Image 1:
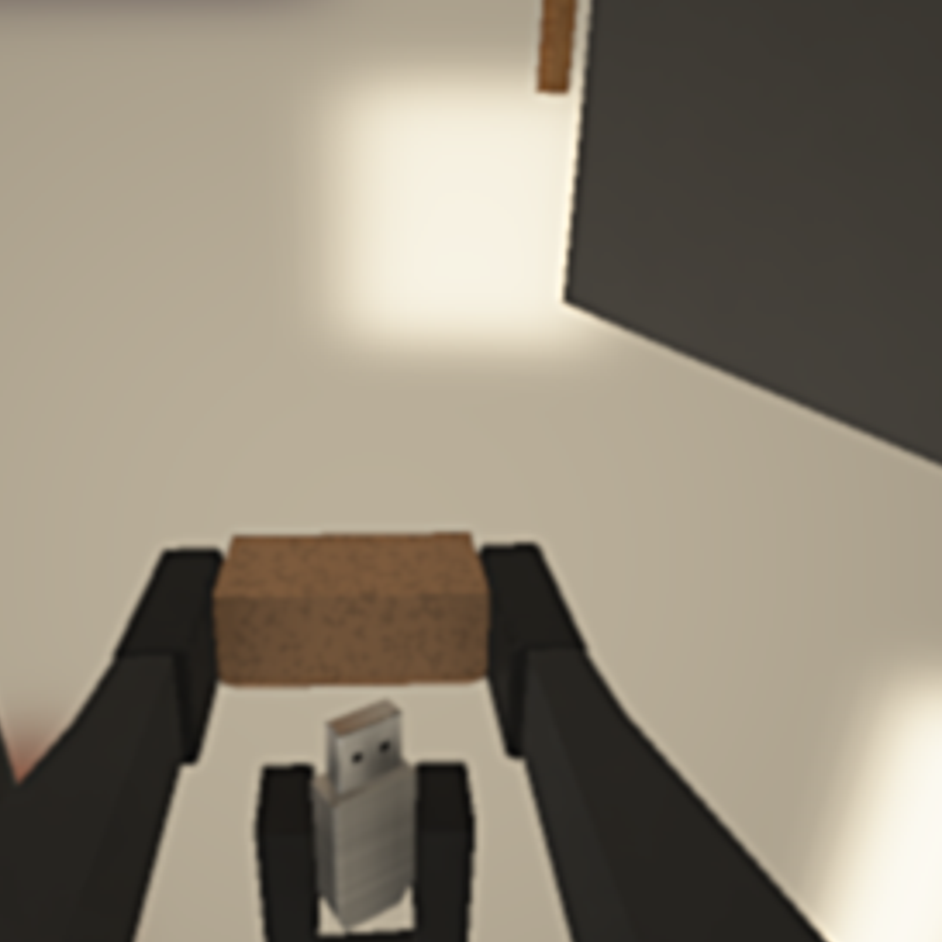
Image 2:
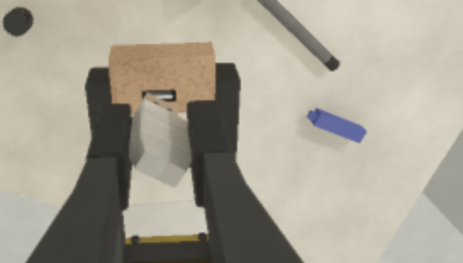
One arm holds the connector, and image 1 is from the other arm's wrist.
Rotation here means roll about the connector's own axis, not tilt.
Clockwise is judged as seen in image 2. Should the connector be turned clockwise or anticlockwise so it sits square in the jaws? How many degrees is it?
anticlockwise, 31°

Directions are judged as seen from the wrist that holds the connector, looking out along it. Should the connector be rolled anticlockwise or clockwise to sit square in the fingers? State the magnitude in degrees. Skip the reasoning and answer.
anticlockwise, 31°

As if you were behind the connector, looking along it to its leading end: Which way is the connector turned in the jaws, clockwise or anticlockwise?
clockwise
